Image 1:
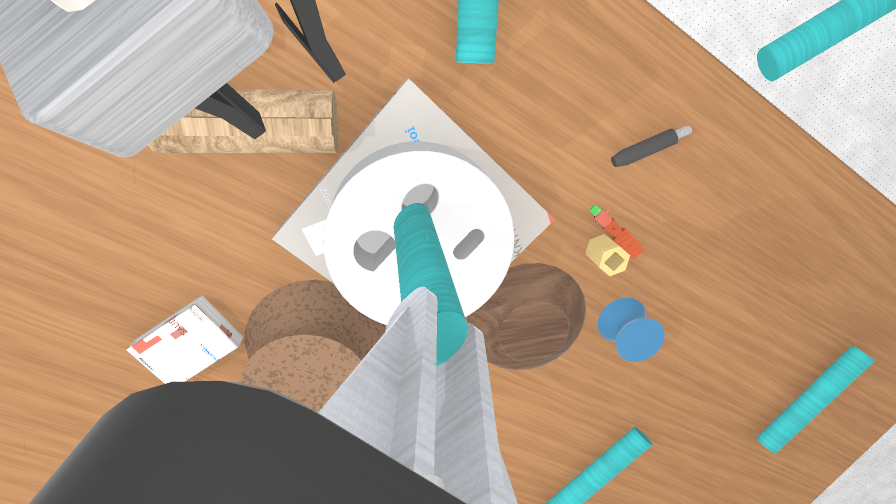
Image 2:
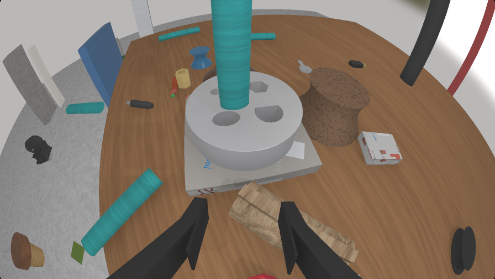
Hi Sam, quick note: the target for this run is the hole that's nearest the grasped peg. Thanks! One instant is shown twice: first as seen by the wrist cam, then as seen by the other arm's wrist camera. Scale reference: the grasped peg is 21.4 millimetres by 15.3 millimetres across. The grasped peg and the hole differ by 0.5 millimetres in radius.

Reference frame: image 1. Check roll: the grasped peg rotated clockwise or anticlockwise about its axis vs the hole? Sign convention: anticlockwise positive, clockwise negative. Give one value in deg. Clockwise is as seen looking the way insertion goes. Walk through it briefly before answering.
Across its tip, its midline runs from (398, 236) to (425, 205)
Matched to the hole, that would run from (397, 236) to (426, 205)
So it's rolled about 1° anticlockwise
Answer: +1

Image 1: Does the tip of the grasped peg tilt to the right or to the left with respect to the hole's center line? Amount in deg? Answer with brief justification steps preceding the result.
Tip at (411, 221)
50 mm back along its center line: (420, 262)
If it were straight, that would be at (418, 260)
The difference has a component of 1.6 px to the right
At about 2.49 px/mm, that's 1.6 / 2.49 = 0.6 mm
Its back end leans asin(0.6 / 50) = 1° that way, so its tip points to the left
Answer: 1 degree left

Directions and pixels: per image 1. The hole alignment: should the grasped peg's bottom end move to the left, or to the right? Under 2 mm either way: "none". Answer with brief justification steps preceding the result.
Tip at (411, 221), hole at (420, 203)
Gap along the axis ≈ 14.6 mm
Pushed straight in, it lands at (410, 212)
Its miss has a component of 11.8 px to the left
Scale that way ≈ 1.91 px/mm
Offset = 11.8 / 1.91 = 6.2 mm
Answer: Right

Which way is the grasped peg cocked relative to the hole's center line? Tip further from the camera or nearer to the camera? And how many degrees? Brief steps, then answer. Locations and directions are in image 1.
Tip at (411, 221)
50 mm back along its center line: (420, 262)
If it were straight, that would be at (418, 260)
The difference has a component of 1.9 px further from the camera
At about 2.28 px/mm, that's 1.9 / 2.28 = 0.8 mm
Its back end leans asin(0.8 / 50) = 1° that way, so its tip points nearer to the camera
Answer: 1 degree nearer

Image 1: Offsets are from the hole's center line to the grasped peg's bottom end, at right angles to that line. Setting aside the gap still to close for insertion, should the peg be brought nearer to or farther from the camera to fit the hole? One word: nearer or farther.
nearer

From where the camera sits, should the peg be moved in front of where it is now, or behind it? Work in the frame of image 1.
in front
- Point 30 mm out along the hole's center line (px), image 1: (424, 221)
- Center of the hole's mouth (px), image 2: (226, 117)
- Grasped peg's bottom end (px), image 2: (234, 103)
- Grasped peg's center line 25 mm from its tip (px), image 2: (233, 73)
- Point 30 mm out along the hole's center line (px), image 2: (223, 87)
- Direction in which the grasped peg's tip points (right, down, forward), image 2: [-0.02, 0.62, 0.79]
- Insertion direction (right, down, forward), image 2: [-0.02, 0.60, 0.80]
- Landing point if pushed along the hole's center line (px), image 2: (235, 116)
